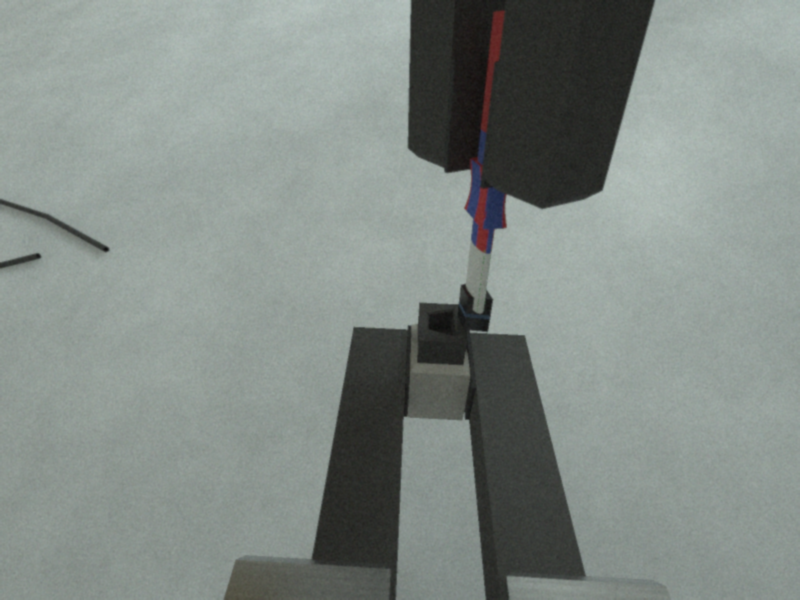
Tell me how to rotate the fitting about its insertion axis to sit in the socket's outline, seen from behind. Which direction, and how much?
Clockwise, 12 degrees

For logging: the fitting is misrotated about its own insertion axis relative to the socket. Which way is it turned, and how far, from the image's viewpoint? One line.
counterclockwise 12 degrees

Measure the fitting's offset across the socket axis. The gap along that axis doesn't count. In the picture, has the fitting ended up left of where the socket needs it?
No

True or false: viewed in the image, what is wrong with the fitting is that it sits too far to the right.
True

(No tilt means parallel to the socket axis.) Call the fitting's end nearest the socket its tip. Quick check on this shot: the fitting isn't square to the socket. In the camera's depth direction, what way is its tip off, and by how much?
Toward the camera, 2°

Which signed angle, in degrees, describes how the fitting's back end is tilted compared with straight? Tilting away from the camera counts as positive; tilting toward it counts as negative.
+2°

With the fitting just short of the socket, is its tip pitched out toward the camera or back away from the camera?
Out toward the camera
